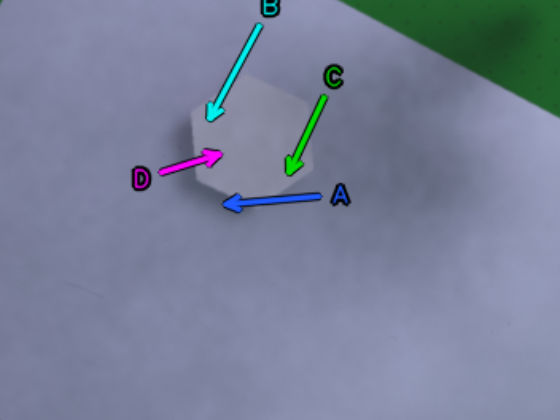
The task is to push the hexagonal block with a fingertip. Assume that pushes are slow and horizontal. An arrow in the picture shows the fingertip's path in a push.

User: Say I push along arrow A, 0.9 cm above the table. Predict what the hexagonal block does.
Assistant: It slides, and turns clockwise by about 25° (seen from above).

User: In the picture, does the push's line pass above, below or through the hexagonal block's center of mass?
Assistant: Below it

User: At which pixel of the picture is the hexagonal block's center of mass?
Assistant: (251, 142)

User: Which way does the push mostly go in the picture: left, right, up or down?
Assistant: left

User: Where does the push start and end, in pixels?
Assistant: From (319, 196) to (226, 204)
